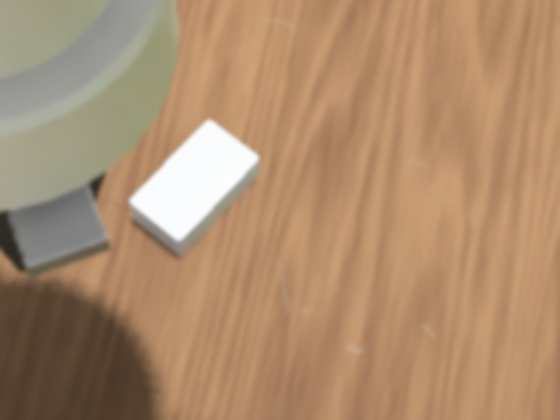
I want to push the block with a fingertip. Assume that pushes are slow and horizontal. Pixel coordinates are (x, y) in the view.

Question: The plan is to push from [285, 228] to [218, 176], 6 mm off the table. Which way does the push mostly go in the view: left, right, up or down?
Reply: left

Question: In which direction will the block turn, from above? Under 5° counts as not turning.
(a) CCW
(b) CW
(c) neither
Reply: a
